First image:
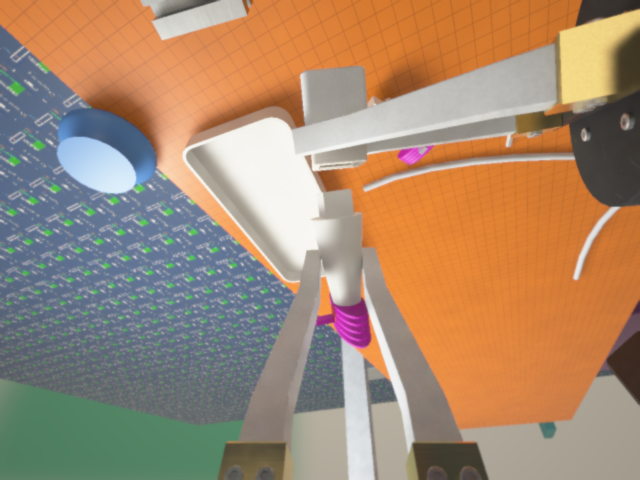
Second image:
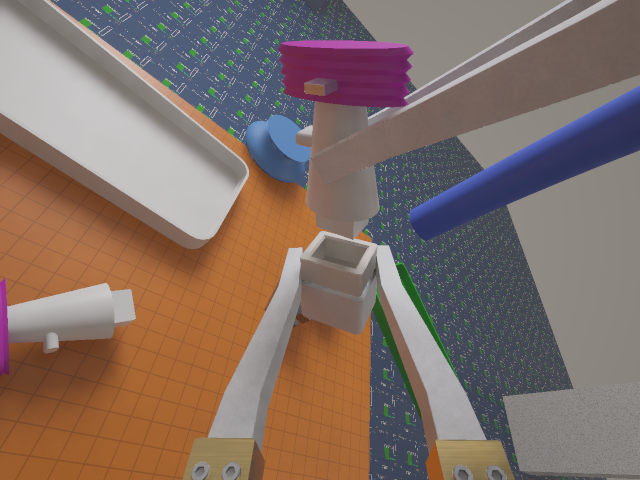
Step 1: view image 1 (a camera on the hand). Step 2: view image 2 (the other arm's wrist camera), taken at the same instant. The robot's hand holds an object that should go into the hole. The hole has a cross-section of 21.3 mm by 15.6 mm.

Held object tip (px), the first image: (332, 191)
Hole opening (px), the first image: (337, 166)
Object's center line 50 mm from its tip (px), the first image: (346, 292)
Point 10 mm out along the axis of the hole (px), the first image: (339, 187)
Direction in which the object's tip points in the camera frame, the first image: [-0.14, -0.98, -0.14]
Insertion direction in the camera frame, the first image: [-0.09, -0.99, -0.14]
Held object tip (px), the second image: (342, 226)
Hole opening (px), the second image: (339, 250)
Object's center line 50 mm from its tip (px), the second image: (340, 108)
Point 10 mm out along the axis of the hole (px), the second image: (339, 232)
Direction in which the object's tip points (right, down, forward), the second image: [0.06, 0.78, 0.62]
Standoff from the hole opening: 11.3 mm
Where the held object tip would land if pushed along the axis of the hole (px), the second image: (342, 246)
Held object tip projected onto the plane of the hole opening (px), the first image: (330, 167)
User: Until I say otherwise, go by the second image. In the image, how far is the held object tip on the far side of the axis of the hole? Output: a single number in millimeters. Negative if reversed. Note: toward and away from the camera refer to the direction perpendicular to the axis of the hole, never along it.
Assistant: 3.2
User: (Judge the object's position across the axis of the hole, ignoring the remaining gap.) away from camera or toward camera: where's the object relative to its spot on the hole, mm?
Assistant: away from camera, 3.2 mm
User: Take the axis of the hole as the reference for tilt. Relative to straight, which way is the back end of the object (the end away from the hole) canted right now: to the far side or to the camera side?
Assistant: Camera side
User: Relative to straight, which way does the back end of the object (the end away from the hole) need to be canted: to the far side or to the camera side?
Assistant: Far side
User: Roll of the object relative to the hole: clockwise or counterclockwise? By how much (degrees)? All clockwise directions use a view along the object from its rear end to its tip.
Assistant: Clockwise, 8.7°
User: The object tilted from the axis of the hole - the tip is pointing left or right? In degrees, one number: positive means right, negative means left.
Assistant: 1.3
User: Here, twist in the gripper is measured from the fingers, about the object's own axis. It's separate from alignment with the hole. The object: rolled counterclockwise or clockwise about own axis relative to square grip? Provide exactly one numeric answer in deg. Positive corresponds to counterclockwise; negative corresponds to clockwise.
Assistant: -12.9
